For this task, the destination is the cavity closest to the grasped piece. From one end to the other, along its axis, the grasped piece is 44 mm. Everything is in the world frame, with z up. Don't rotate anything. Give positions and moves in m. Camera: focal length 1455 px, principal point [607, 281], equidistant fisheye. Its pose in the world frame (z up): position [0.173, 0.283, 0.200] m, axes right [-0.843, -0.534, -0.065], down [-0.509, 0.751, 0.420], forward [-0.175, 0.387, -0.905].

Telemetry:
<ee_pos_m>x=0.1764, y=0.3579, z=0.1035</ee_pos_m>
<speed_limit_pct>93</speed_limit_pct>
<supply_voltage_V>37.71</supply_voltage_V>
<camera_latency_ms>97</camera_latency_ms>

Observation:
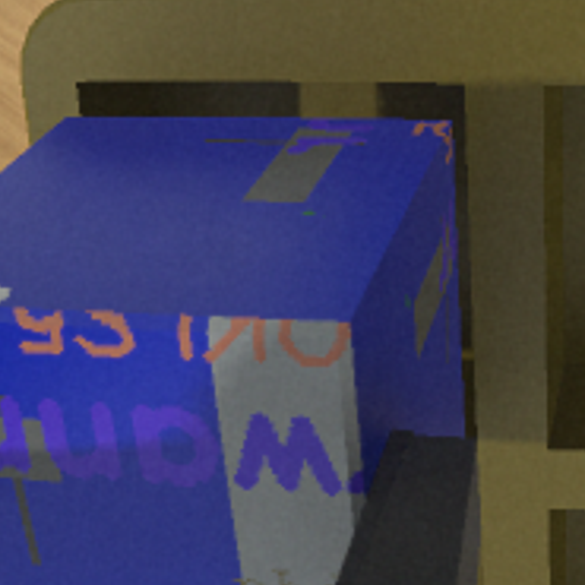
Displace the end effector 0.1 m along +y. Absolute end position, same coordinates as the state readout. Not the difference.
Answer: x=0.1764, y=0.4579, z=0.1035
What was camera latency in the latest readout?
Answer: 97 ms
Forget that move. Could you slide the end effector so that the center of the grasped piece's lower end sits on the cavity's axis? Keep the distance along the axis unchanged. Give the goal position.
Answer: x=0.1774, y=0.3583, z=0.1035
